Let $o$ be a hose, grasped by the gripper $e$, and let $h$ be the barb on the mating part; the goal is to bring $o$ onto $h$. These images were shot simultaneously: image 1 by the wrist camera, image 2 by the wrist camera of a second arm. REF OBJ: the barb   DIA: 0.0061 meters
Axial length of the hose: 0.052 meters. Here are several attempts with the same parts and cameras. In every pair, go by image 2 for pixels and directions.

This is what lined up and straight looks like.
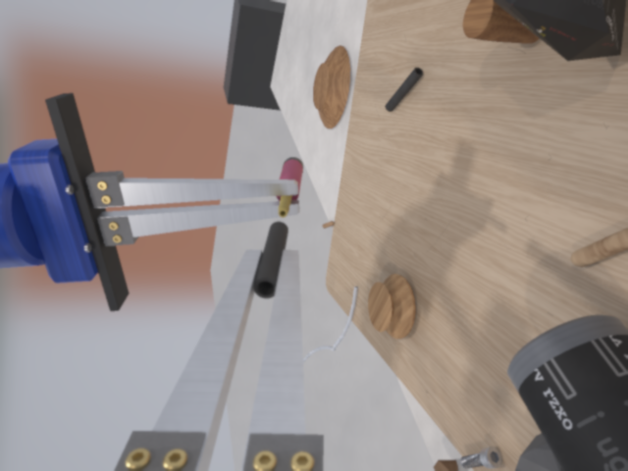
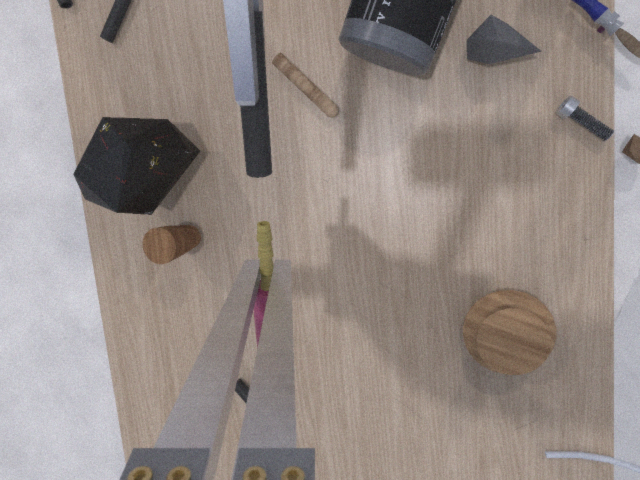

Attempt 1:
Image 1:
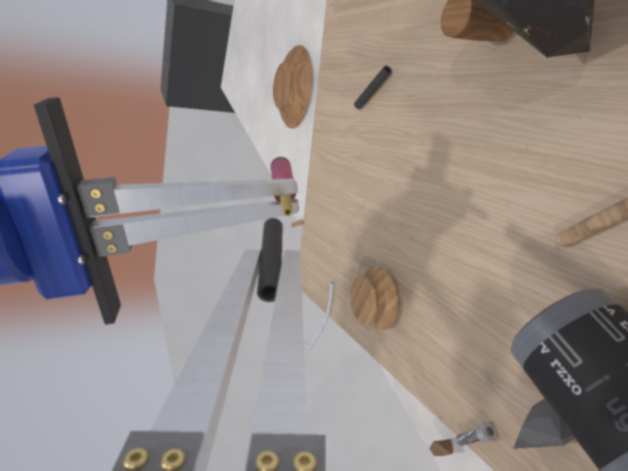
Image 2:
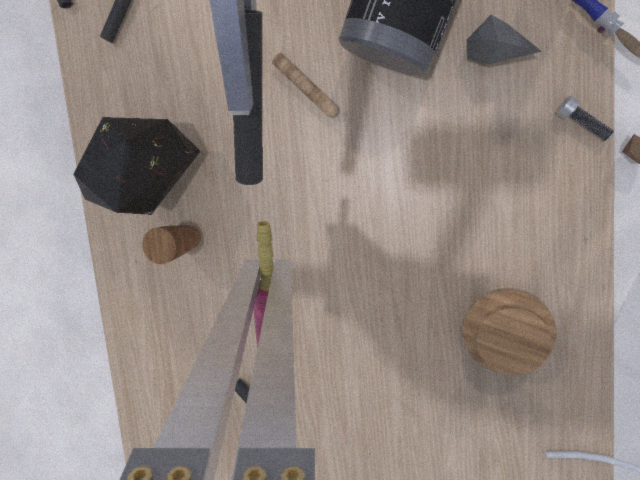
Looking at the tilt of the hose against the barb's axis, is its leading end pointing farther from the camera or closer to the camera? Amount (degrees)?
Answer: farther, 5°
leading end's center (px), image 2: (249, 179)

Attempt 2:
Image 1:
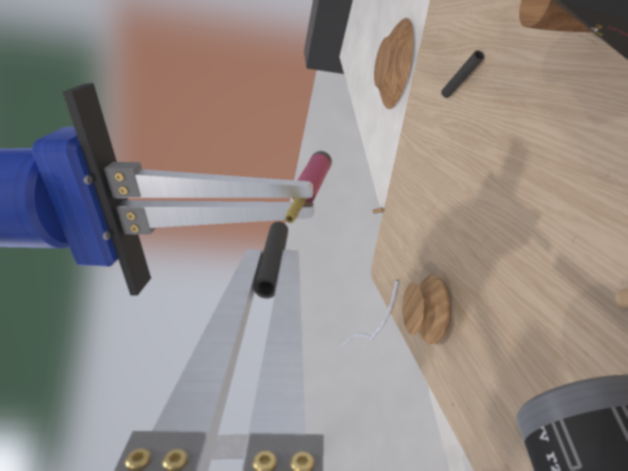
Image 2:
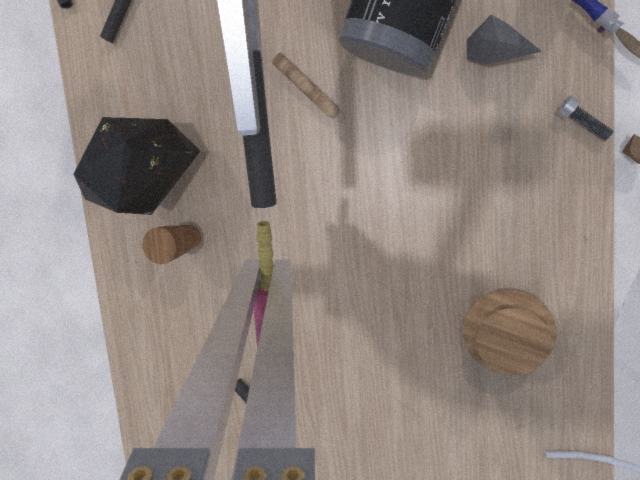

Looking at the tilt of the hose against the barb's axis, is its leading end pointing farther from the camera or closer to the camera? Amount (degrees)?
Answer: closer, 11°
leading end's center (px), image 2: (264, 205)

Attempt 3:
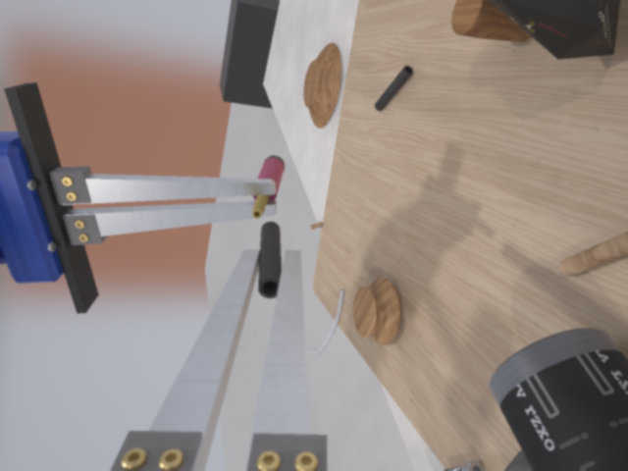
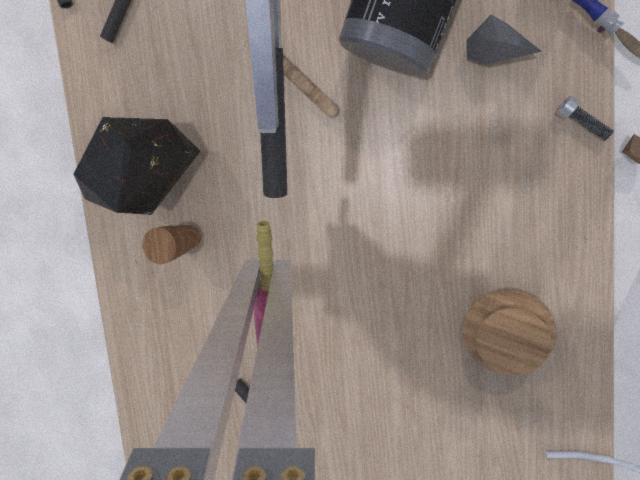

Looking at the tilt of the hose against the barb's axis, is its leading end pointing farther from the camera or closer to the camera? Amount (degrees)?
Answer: closer, 6°
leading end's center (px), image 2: (275, 194)

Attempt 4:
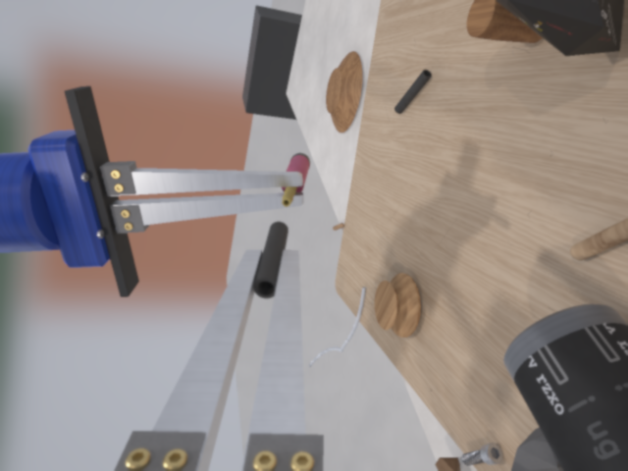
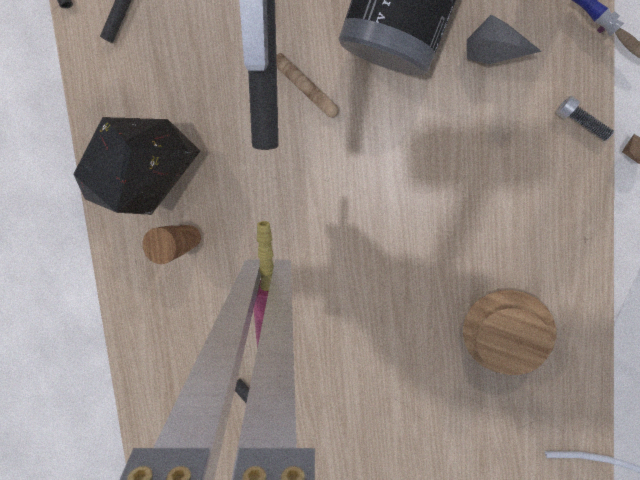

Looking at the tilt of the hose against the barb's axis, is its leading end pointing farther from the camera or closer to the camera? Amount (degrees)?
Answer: closer, 2°
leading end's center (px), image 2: (265, 146)
